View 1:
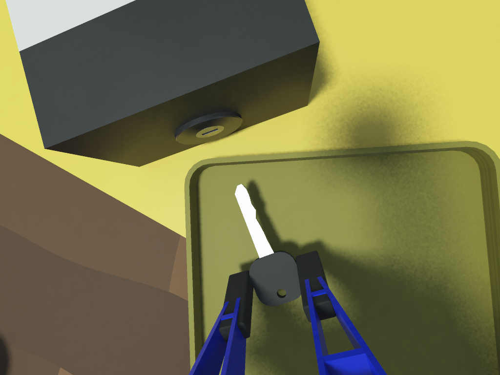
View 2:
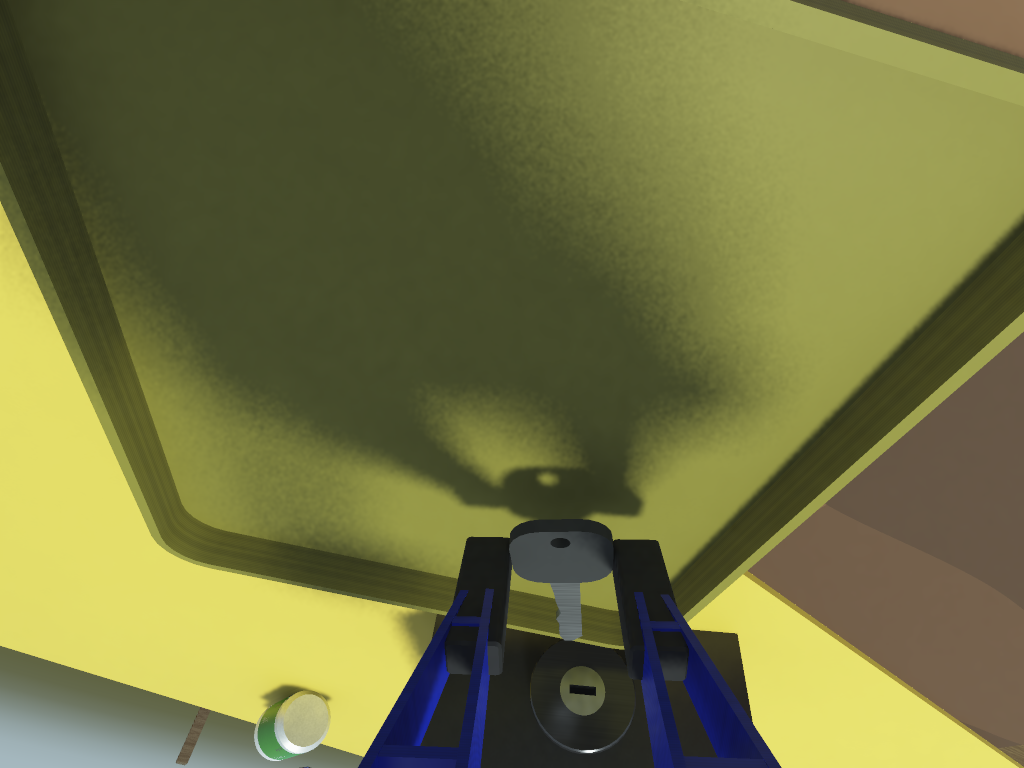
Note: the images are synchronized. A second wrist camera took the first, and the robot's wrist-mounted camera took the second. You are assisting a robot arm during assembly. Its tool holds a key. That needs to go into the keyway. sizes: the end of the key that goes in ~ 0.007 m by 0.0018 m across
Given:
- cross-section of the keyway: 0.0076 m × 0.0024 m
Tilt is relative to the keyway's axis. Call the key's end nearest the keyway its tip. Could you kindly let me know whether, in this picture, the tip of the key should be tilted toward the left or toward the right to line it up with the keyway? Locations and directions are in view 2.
The tip should be tilted toward the left.
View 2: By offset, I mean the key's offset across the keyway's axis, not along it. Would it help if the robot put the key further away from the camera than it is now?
No
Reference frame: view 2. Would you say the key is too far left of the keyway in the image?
Yes
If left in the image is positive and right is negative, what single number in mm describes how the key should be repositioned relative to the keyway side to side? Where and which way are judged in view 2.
-5.0 mm
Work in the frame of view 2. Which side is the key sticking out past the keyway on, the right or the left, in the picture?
left
